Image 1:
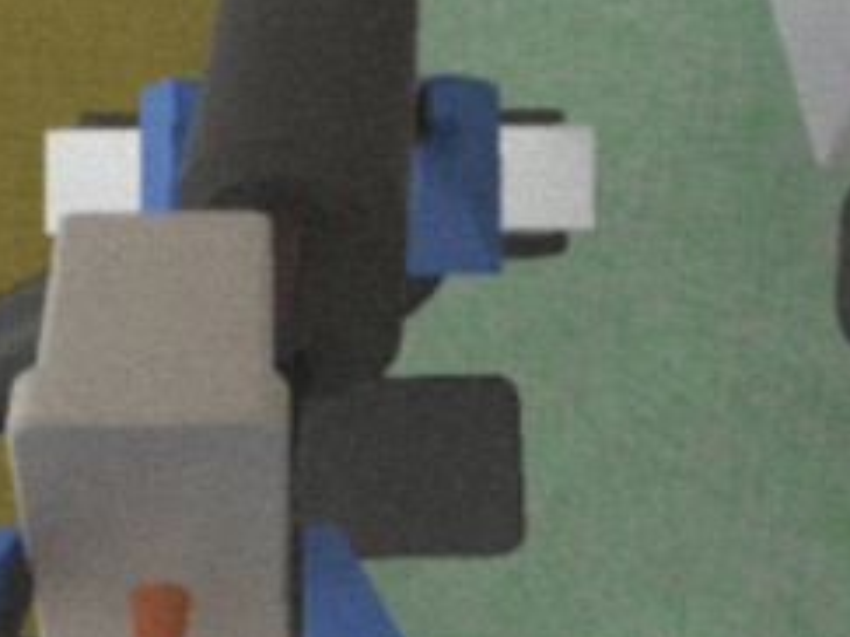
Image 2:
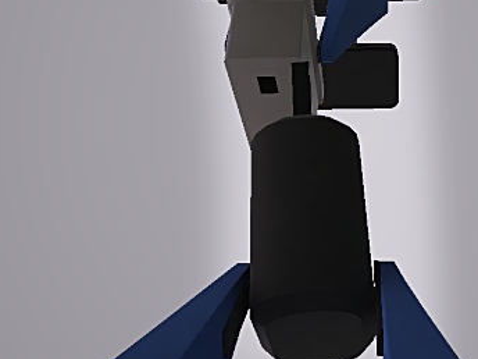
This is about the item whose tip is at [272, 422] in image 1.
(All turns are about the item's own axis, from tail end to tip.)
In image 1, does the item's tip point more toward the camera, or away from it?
Toward
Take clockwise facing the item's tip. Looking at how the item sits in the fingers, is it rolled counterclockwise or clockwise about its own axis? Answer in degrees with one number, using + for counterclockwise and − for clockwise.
0
